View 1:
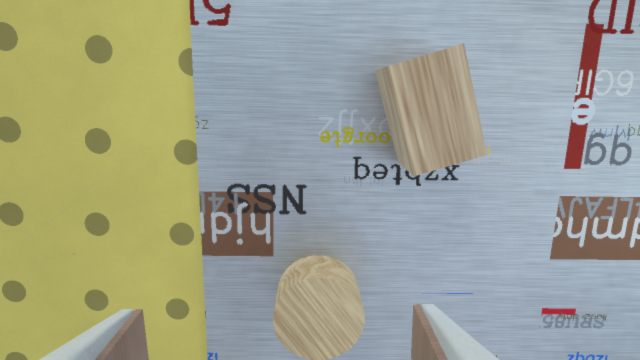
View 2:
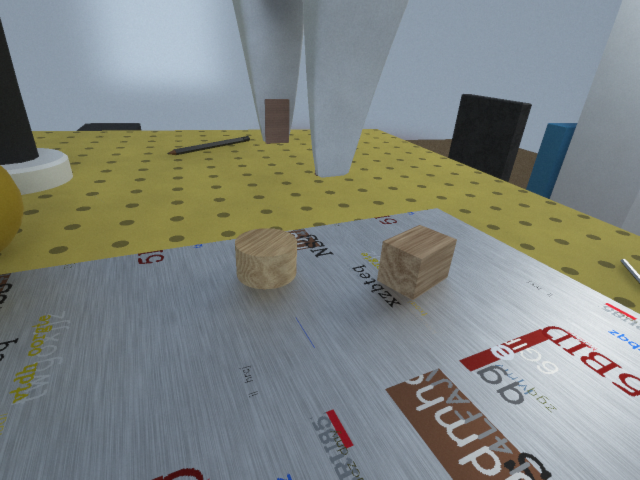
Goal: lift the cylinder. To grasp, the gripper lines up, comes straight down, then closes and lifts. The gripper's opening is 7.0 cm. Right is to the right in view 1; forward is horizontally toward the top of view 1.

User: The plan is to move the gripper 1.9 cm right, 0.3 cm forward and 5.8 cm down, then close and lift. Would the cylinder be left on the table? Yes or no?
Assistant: Yes

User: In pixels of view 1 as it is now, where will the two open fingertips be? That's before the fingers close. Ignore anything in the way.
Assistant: (251, 242) and (425, 240)
